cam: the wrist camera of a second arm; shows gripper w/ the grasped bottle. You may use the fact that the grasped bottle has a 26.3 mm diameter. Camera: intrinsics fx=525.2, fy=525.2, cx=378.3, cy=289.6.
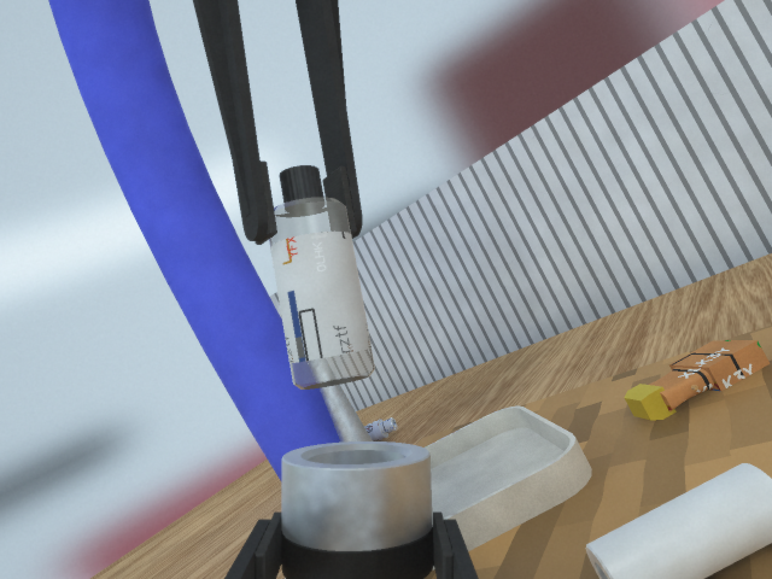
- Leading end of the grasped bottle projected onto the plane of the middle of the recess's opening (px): [336, 442]
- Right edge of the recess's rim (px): [405, 451]
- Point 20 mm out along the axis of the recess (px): [355, 379]
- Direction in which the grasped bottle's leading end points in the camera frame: [0.18, 0.98, -0.08]
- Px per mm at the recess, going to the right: 3.6
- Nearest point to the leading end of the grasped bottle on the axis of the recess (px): [355, 385]
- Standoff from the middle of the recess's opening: 18 mm
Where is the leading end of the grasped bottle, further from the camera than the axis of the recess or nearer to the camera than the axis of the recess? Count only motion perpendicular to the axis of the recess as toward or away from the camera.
Further
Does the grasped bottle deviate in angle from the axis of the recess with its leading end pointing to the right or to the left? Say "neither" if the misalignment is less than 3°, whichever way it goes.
Right
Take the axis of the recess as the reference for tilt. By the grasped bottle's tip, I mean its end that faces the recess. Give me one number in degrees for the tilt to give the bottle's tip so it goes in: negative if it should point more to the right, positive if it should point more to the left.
+9°
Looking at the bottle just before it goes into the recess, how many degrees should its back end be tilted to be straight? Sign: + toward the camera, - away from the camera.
-2°
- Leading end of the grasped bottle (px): [335, 382]
